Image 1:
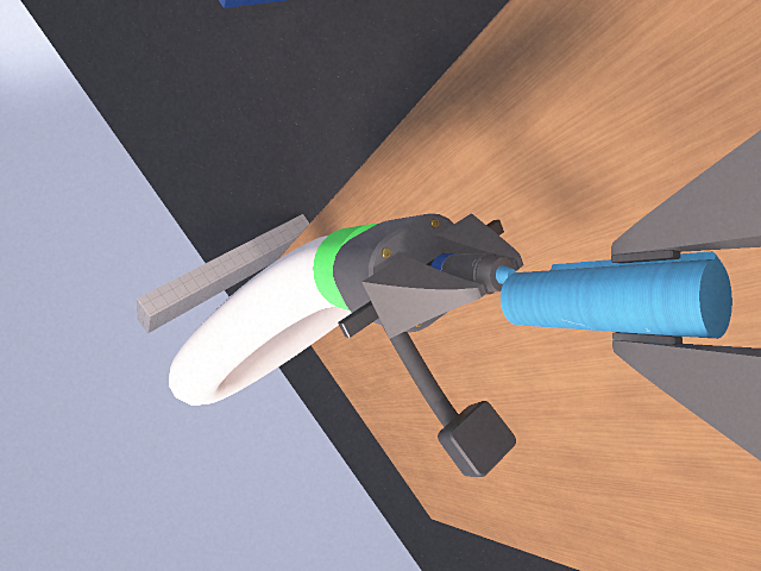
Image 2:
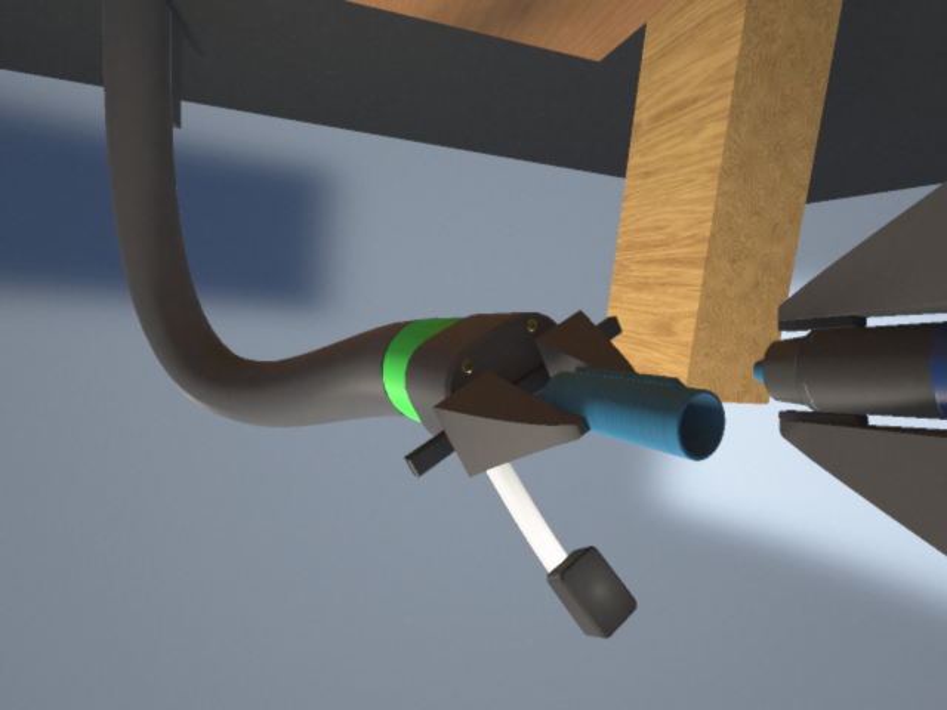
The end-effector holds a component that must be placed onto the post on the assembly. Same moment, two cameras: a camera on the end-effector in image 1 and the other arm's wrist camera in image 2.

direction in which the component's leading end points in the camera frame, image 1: [-0.53, 0.03, 0.85]
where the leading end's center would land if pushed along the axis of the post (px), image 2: x=756, y=431
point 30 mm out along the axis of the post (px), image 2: x=655, y=371
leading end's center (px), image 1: x=518, y=298
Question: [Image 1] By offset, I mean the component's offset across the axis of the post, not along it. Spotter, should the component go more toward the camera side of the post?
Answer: No
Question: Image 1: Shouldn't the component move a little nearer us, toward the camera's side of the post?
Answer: No
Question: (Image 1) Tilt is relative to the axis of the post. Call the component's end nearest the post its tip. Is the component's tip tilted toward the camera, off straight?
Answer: Yes.
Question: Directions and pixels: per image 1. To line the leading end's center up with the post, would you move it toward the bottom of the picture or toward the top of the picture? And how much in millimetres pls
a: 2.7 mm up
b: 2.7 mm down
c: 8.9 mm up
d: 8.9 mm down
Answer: c
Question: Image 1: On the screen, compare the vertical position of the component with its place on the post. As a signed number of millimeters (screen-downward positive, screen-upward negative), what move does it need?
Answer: -8.9 mm
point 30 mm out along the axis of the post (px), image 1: x=580, y=277
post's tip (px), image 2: x=758, y=370
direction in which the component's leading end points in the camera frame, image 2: [0.46, 0.05, -0.89]
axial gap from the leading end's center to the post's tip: 14.1 mm
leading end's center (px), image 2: x=702, y=425
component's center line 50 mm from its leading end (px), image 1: x=678, y=298
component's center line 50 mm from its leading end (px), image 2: x=578, y=400
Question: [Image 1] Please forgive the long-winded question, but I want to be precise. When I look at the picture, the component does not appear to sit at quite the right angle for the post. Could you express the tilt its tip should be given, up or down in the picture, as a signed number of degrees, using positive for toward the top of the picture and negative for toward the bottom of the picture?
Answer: +5°
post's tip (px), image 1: x=512, y=274
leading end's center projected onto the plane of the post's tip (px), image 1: x=489, y=295
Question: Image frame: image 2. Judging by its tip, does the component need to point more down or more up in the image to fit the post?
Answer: up
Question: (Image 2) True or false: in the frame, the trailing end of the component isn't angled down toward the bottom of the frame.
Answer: True
